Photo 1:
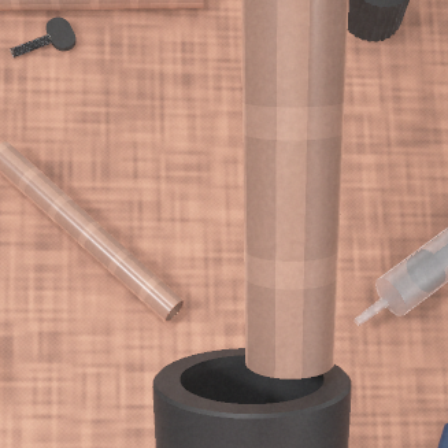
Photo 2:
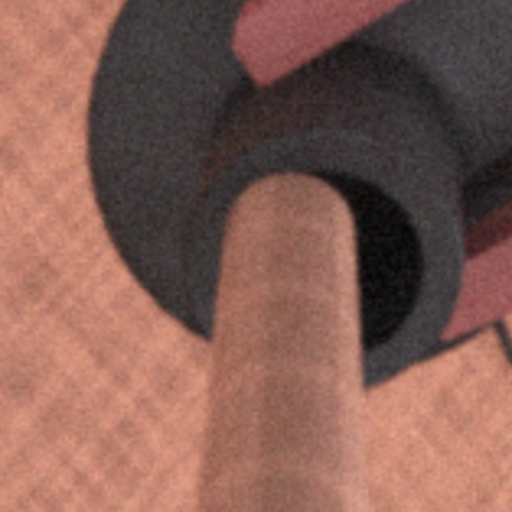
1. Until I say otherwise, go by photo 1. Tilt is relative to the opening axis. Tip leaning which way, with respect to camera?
Away from the camera.
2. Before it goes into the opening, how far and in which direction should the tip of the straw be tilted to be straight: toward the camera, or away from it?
3° toward the camera
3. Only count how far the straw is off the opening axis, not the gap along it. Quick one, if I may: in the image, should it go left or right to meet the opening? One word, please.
left
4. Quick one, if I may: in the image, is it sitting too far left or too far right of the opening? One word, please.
right
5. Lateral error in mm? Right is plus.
4.6 mm
